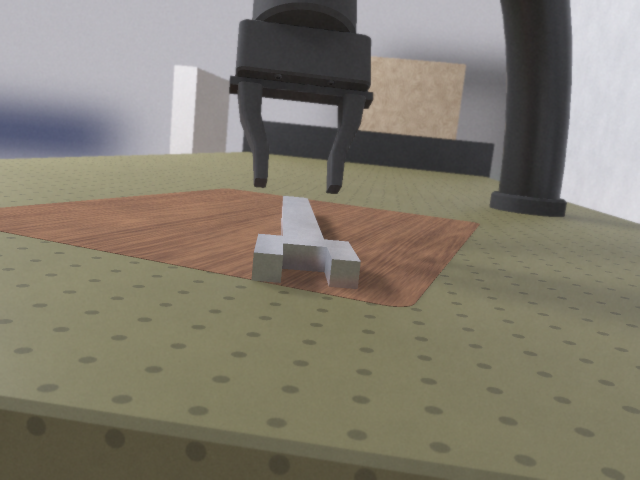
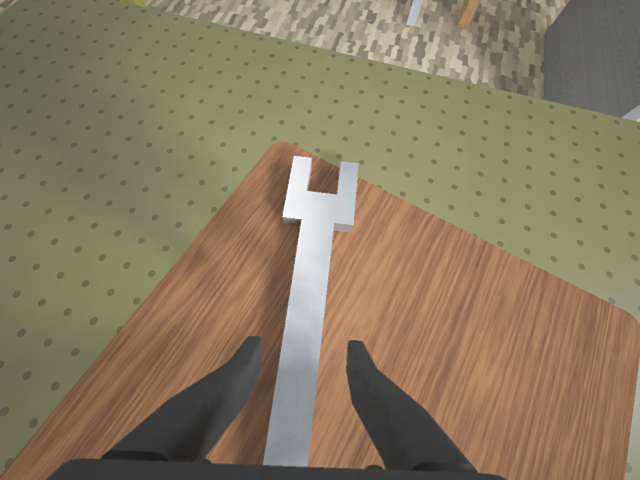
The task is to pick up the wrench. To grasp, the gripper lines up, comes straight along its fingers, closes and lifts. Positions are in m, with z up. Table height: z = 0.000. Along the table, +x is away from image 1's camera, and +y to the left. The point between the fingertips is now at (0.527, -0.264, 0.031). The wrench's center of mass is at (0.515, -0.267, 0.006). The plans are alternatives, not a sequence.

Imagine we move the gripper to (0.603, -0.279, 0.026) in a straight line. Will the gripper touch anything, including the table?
No

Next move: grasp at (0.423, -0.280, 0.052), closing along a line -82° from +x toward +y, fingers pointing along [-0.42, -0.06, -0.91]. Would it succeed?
No

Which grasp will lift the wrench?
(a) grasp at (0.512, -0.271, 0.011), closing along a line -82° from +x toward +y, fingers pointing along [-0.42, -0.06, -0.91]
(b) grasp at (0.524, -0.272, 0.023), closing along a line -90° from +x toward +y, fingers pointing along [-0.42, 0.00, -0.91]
(a)

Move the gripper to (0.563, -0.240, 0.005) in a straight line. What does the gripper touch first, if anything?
The wrench

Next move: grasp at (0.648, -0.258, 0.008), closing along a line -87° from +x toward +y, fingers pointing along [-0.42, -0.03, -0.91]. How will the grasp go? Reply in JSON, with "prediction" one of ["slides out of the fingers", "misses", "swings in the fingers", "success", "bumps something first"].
{"prediction": "swings in the fingers"}

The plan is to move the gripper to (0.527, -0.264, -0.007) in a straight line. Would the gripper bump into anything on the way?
Yes.

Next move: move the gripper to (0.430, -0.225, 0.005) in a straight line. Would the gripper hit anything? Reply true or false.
true

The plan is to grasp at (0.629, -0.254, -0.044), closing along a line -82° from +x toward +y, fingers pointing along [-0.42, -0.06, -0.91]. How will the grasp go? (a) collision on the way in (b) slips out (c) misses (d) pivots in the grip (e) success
a
